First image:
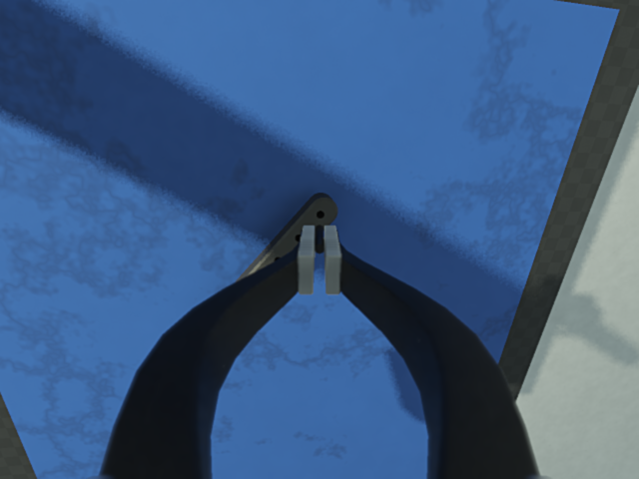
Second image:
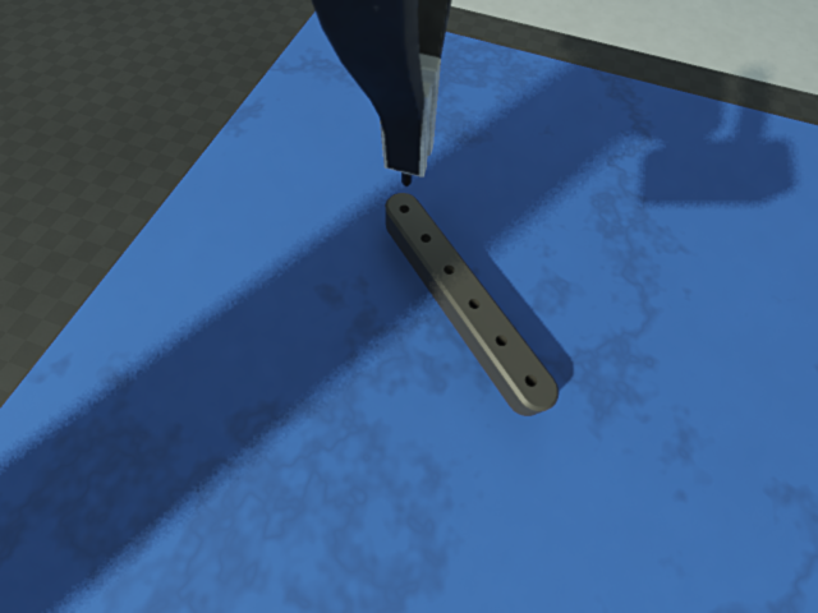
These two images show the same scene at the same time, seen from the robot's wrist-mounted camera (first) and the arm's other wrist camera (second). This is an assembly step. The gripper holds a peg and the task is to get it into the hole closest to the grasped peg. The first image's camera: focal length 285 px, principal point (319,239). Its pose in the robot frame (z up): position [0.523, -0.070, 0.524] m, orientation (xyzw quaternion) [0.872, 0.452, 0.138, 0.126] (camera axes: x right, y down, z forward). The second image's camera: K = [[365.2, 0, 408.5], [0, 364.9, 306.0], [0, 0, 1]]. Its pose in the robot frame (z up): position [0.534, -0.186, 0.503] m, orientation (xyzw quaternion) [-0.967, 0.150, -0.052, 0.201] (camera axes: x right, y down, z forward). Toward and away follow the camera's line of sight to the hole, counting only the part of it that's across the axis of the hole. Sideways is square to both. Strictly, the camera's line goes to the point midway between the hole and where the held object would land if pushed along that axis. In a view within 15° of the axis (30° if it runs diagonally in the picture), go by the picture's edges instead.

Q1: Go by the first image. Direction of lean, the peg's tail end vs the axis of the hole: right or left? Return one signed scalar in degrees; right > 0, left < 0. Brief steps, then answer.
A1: Tip at (319,227)
30 mm back along its center line: (319,248)
If it were straight, that would be at (328,248)
The difference has a component of 7.8 px left
At about 2.3 px/mm, that's 7.8 / 2.3 = 3.4 mm
Its tail end leans asin(3.4 / 30) = 7° that way, so its tip points right
Answer: -7
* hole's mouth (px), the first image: (320,214)
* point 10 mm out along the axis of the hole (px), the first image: (322,219)
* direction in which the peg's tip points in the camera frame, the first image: [0.00, -0.34, 0.94]
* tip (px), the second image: (406,185)
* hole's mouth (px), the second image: (404,208)
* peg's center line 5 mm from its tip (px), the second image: (406,177)
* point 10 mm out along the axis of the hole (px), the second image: (404,194)
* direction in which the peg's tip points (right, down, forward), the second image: [0.00, 0.29, 0.96]
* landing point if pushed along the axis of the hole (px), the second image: (405,214)
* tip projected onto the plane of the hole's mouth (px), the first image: (315,217)
